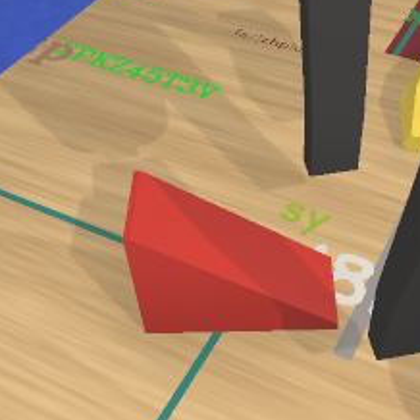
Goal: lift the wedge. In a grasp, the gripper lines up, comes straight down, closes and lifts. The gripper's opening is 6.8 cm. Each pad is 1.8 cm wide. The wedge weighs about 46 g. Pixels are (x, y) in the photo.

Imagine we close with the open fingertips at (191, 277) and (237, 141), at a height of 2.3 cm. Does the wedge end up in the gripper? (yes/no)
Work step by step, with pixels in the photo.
Way in: a finger hits the wedge at (148, 248).
Answer: no
